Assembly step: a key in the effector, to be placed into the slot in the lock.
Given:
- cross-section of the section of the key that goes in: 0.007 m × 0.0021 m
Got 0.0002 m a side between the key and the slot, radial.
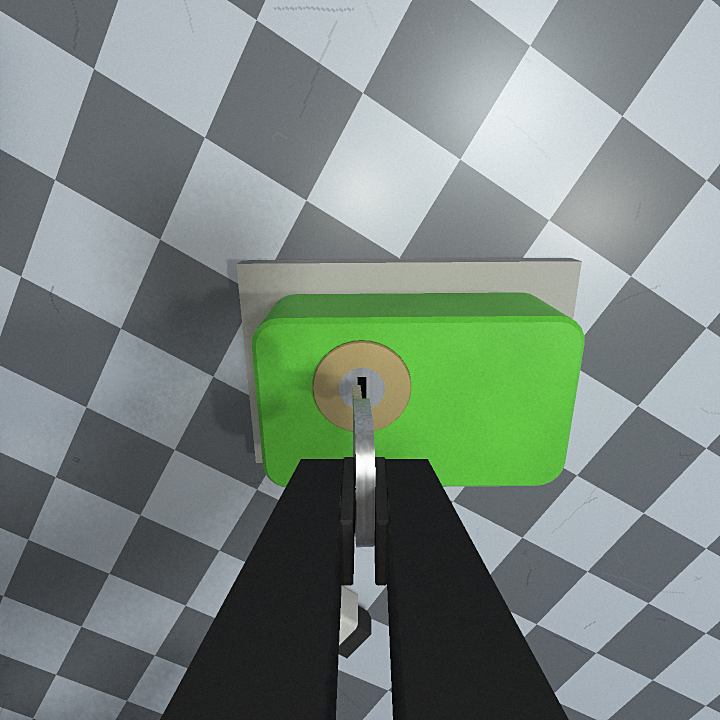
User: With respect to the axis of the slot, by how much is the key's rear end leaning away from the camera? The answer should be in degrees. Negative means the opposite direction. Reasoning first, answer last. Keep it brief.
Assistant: Tip at [356, 393]
50 mm back along its center line: [364, 489]
If it were straight, that would be at [353, 507]
The difference has a component of 18.0 px nearer to the camera
At about 4.81 px/mm, that's 18.0 / 4.81 = 3.7 mm
Its rear end leans asin(3.7 / 50) = 4° that way, so its tip points further from the camera
=> -4
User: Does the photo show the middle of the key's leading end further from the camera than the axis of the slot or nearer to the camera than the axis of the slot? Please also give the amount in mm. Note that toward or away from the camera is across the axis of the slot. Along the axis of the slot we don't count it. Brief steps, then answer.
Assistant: Tip at [356, 393], slot at [361, 389]
Gap along the axis ≈ 3.9 mm
Pushed straight in, it lands at [356, 388]
Its miss has a component of 0.9 px nearer to the camera
Scale that way ≈ 3.27 px/mm
Offset = 0.9 / 3.27 = 0.3 mm
=> 0.3 mm nearer
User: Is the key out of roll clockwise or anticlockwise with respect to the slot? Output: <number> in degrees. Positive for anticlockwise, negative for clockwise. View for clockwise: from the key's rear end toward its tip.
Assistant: 0
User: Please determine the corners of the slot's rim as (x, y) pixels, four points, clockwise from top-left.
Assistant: [357, 376], [366, 376], [366, 401], [357, 401]
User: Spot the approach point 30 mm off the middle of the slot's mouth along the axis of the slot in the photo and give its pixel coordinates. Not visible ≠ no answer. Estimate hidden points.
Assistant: [362, 441]
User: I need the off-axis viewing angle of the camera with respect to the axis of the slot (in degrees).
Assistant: 23
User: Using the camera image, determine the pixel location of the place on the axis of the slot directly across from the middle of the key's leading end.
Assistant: [362, 394]
